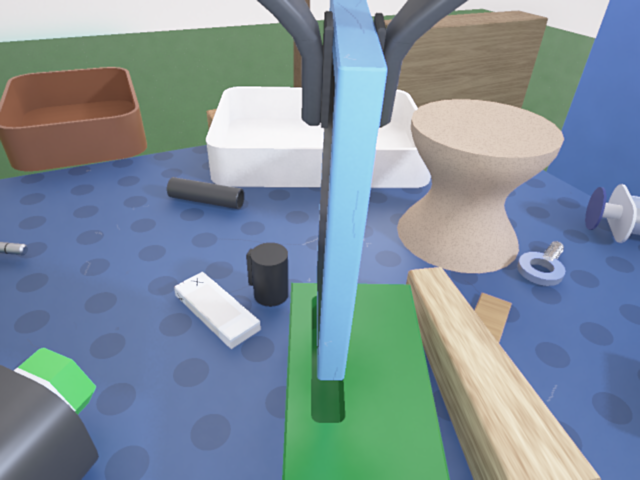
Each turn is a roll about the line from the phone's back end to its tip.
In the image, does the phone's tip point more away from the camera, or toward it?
Away
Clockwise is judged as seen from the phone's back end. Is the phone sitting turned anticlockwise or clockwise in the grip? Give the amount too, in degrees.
0 degrees
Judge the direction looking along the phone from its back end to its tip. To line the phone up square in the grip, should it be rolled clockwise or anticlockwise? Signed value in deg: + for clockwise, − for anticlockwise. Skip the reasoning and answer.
0
